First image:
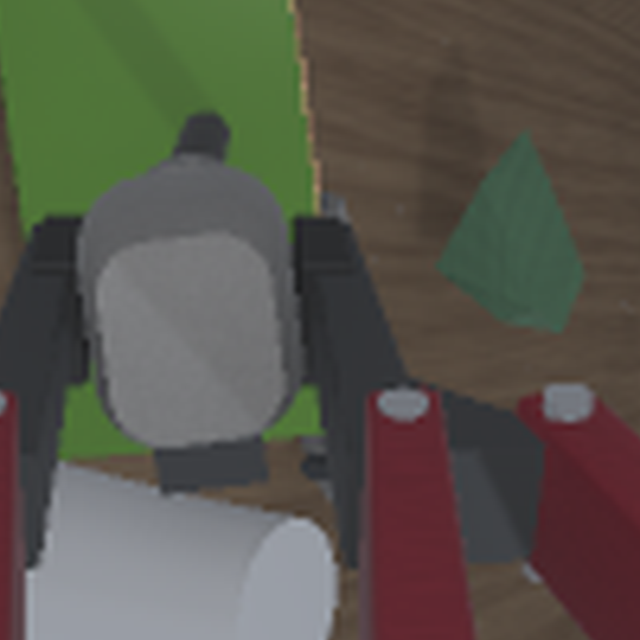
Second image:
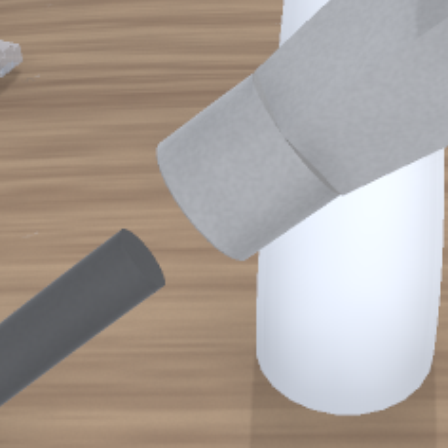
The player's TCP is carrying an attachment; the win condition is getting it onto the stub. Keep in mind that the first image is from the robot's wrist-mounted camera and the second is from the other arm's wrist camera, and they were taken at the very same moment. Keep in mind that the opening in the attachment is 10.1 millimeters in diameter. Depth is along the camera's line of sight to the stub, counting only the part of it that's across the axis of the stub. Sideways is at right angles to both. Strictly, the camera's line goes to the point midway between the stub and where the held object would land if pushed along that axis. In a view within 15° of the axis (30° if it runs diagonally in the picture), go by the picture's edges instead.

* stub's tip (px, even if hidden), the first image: [184, 202]
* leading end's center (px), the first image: [191, 218]
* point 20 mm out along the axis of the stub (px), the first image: [176, 230]
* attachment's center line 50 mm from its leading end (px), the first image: [190, 274]
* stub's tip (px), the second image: [142, 257]
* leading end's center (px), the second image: [203, 201]
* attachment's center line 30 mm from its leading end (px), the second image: [386, 72]
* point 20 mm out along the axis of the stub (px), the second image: [259, 173]
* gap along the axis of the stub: 12 mm
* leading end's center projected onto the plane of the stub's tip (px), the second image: [135, 250]
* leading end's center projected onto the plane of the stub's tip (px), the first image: [195, 202]
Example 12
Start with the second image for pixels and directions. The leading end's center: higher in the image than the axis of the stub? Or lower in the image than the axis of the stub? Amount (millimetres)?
higher, 1 mm
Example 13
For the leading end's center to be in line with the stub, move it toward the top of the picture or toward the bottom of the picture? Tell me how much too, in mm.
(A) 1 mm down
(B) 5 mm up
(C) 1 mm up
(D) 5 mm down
A
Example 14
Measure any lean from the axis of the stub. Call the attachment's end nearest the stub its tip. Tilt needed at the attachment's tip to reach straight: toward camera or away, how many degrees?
Toward, 6°
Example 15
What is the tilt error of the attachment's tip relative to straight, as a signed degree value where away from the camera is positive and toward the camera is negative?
+6°
